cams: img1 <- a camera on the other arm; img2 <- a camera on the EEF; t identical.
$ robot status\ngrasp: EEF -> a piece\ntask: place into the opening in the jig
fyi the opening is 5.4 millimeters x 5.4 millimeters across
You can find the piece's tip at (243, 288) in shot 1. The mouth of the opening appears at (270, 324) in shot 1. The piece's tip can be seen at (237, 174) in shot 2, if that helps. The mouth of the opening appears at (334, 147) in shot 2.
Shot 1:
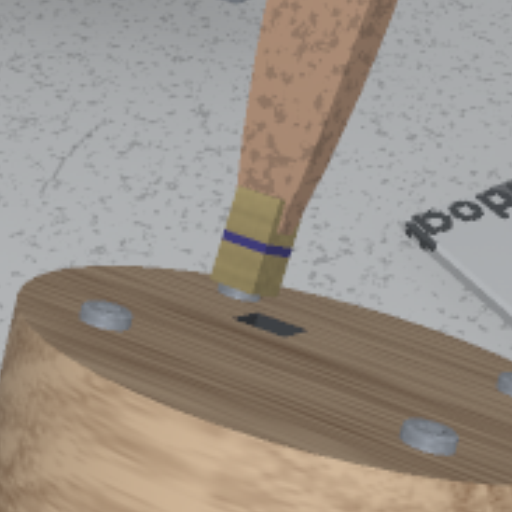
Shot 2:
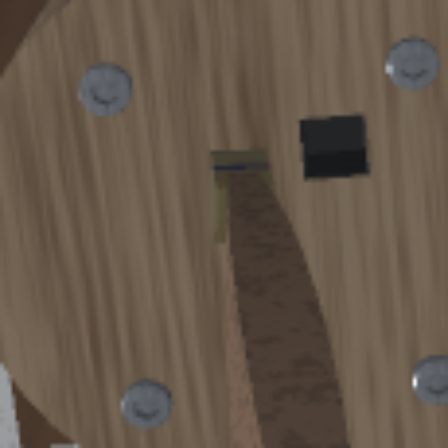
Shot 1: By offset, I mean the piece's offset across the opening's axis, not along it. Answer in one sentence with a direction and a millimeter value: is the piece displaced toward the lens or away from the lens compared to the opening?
It is displaced 7.7 mm toward the lens.
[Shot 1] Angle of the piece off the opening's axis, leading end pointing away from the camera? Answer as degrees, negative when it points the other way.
-6
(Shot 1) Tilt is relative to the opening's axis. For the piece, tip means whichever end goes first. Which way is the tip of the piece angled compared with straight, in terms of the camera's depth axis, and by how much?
Toward the camera, 6°
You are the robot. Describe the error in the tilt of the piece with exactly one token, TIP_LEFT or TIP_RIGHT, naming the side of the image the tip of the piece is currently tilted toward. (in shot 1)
TIP_LEFT
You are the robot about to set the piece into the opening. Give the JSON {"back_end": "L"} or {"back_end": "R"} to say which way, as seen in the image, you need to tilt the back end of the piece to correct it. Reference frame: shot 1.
{"back_end": "L"}
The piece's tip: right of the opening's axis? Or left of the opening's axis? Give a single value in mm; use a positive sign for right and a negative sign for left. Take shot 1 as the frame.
-3.2
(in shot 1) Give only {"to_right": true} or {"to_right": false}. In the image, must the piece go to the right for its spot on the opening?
{"to_right": true}
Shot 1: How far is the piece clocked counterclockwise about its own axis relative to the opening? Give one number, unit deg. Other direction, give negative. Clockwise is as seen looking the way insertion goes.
-7
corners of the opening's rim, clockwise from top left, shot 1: (234, 318), (258, 313), (305, 330), (283, 336)
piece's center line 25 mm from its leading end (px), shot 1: (322, 27)
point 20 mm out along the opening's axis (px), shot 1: (319, 125)
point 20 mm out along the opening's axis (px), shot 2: (337, 240)
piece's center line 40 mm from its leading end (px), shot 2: (281, 410)
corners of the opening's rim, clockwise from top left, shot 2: (301, 121), (362, 116), (367, 173), (306, 178)
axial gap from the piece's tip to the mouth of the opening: 4.5 mm
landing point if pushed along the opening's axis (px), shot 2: (239, 156)
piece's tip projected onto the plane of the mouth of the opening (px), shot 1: (232, 334)
